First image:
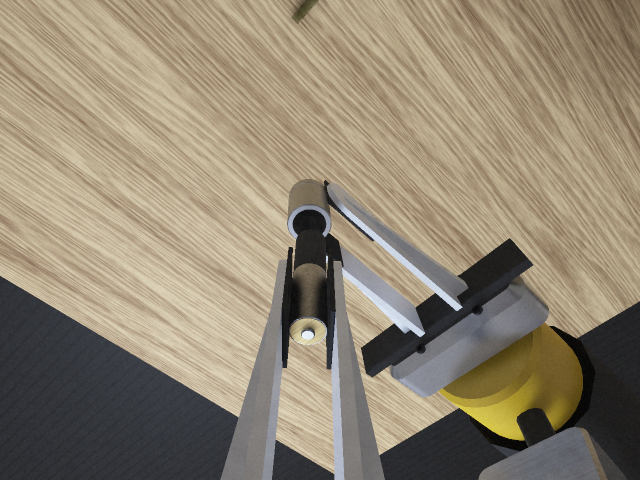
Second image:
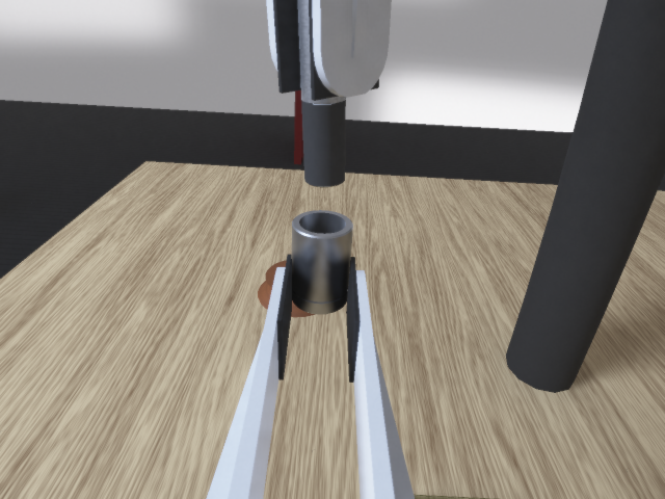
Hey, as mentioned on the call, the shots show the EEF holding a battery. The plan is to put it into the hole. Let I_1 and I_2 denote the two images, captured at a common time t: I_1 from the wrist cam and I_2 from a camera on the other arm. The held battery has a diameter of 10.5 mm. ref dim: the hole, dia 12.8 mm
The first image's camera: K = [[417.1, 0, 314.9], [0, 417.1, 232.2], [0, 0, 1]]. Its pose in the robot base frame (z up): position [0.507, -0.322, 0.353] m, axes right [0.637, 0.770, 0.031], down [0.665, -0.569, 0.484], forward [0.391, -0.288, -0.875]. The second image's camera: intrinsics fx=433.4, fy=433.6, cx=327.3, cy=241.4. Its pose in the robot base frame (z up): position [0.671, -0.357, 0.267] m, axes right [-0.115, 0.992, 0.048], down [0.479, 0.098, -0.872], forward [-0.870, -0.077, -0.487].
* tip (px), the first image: (310, 241)
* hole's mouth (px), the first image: (309, 224)
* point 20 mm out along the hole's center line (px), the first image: (310, 252)
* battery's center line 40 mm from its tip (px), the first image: (308, 321)
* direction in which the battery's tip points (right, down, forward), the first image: [0.01, -0.52, 0.85]
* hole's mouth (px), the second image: (322, 222)
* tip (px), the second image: (324, 180)
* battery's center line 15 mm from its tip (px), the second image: (324, 122)
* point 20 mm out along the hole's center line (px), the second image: (325, 151)
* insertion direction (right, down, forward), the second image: [-0.04, 0.87, 0.49]
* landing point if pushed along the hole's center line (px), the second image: (323, 223)
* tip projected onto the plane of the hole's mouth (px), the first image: (310, 224)
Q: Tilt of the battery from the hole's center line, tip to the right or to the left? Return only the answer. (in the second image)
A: right
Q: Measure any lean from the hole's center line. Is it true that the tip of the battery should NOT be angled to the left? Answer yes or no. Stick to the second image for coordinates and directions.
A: no
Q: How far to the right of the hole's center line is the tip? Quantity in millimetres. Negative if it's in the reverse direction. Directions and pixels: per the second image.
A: 0.1
